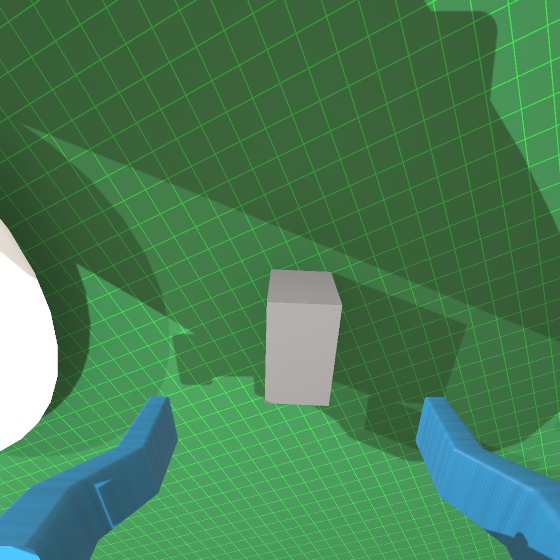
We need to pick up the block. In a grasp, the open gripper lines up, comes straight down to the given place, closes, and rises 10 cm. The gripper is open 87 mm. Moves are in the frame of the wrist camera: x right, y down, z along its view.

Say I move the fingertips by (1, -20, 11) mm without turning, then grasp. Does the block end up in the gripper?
Yes

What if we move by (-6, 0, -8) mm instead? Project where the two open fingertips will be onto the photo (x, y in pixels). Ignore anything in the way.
(148, 430) and (413, 431)

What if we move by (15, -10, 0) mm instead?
(215, 391) and (461, 391)

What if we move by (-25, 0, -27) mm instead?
(47, 465) and (372, 467)

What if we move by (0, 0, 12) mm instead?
(184, 405) and (405, 406)

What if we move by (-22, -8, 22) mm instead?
(140, 376) and (343, 376)

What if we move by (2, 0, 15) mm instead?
(190, 403) and (407, 403)

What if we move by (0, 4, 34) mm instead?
(199, 395) and (386, 396)
